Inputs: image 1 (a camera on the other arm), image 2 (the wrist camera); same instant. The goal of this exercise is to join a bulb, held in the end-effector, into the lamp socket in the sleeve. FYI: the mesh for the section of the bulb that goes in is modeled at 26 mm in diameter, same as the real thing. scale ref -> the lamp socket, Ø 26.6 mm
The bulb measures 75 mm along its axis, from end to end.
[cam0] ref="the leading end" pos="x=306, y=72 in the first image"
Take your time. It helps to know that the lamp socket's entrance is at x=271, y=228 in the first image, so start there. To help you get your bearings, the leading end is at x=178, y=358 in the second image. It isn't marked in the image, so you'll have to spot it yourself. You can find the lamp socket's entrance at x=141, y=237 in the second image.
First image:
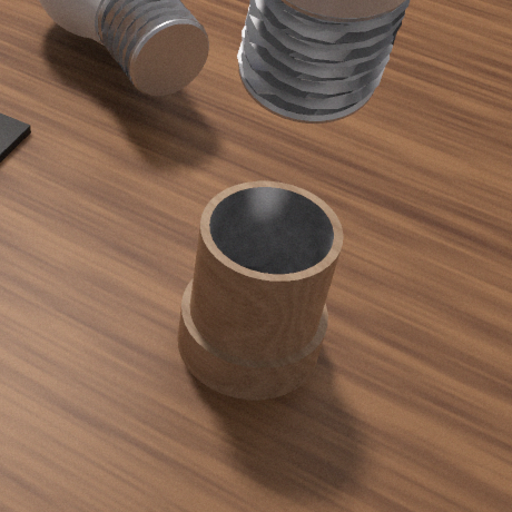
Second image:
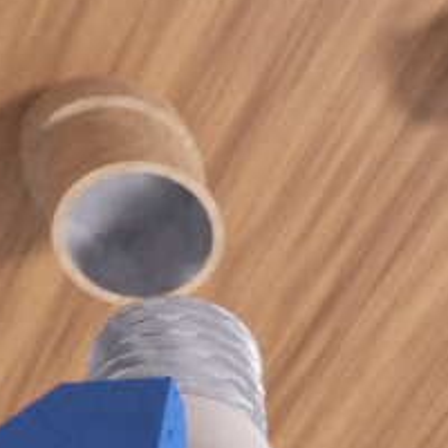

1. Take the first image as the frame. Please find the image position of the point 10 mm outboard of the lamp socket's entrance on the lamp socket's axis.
x=278, y=194
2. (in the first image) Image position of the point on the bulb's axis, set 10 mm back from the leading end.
x=318, y=31
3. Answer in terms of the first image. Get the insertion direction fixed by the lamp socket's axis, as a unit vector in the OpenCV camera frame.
[0.01, 0.63, 0.78]
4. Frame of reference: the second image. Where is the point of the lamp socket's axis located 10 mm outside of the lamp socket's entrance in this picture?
x=151, y=263
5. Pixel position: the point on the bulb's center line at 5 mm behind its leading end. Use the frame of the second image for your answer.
x=177, y=377
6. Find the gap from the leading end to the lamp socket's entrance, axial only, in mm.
41.1 mm
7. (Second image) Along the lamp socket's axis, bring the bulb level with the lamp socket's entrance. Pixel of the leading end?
x=135, y=239
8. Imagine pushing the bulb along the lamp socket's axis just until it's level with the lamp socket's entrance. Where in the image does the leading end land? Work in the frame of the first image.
x=272, y=232
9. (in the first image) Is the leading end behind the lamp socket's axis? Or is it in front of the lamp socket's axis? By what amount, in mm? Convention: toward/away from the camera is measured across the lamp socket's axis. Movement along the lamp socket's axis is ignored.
in front, 1.1 mm
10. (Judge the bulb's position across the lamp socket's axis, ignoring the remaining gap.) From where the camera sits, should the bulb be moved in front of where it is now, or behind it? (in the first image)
behind
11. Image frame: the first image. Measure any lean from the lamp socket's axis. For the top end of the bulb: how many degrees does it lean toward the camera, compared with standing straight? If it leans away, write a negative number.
+12°
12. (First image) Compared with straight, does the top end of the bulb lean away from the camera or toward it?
toward
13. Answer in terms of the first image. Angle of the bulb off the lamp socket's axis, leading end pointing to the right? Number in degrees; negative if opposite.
-3
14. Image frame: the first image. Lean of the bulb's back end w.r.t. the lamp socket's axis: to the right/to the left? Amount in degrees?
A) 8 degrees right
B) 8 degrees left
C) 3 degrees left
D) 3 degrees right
D
